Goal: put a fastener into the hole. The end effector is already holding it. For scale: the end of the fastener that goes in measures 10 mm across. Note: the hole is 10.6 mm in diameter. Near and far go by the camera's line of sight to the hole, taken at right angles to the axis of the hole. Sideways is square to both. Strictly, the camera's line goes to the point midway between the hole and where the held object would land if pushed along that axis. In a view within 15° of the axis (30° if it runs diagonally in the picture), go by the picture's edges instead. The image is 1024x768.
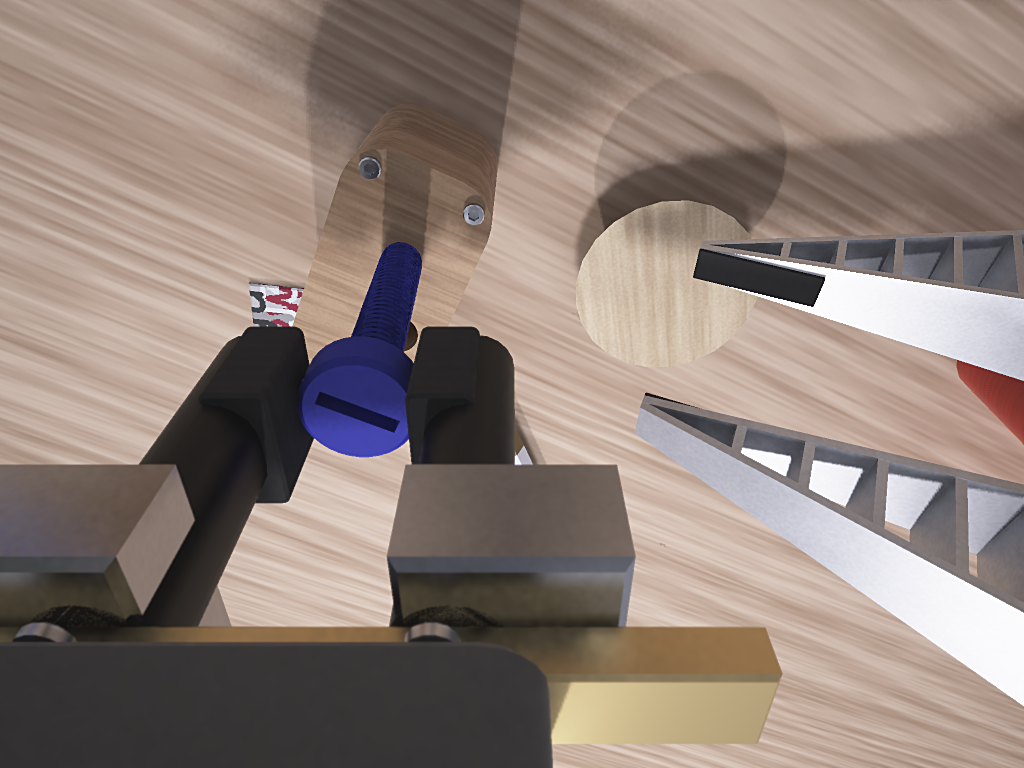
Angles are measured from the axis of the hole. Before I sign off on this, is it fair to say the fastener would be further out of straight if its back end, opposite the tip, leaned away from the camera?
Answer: No
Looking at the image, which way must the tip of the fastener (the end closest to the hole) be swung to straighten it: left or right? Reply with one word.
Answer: right
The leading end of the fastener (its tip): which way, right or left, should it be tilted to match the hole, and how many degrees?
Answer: Right, 2°
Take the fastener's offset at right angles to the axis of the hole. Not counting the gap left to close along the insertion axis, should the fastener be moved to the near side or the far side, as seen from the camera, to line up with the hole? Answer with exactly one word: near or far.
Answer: far
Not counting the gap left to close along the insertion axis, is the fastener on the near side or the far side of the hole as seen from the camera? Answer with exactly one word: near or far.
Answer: near
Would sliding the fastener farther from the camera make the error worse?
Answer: No
